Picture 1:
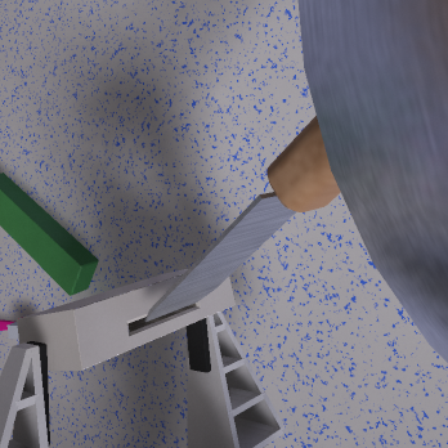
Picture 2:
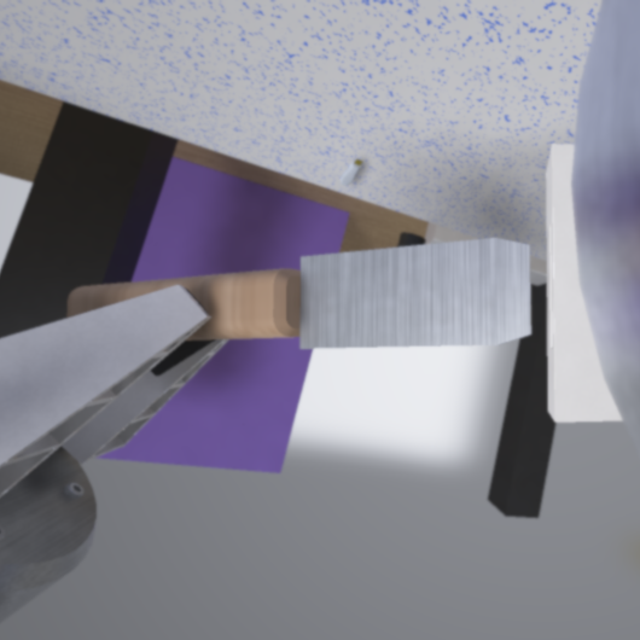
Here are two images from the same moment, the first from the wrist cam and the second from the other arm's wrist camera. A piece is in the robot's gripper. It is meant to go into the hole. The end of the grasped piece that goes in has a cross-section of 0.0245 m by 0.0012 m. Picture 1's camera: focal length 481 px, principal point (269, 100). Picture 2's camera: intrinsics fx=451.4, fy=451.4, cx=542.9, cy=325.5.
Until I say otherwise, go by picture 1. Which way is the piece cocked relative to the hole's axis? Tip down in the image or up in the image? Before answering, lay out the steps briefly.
Tip at (172, 310)
50 mm back along its center line: (261, 222)
If it were straight, that would be at (291, 295)
The difference has a component of 76.0 px up in the image
At about 4.13 px/mm, that's 76.0 / 4.13 = 18.4 mm
Its tail end leans asin(18.4 / 50) = 22° that way, so its tip points down in the image
Answer: Down

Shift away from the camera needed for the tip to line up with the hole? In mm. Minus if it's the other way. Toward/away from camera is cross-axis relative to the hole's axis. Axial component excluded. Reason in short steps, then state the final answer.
Picture 1: tip at (172, 310), hole at (165, 314)
Picture 2: tip at (530, 289), hole at (550, 286)
Let g be the gap along the axis, d the offset away from picture 1's camera, and s the offset downward in picture 1
s ≈ -0.7 mm
In picture 1 it looks 2.0 mm out along the axis: 0.57 g + 0.82 d = 2.0
In picture 2 it looks 4.6 mm out along the axis: 1.0 g - 0.09 s = 4.6
Solving: g = 4.5 mm, d = -0.7 mm
Answer: +0.7
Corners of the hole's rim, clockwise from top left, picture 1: (129, 323), (196, 298), (197, 305), (131, 332)
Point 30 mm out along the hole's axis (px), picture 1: (228, 306)
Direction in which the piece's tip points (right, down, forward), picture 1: [-0.56, 0.67, 0.48]
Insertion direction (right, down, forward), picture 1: [-0.71, 0.34, 0.61]
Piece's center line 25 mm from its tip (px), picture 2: (431, 295)
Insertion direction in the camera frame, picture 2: [1.00, -0.01, 0.07]
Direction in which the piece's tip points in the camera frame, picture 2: [0.95, -0.03, -0.31]
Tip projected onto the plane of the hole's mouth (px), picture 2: (550, 289)
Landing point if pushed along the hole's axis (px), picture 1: (163, 311)
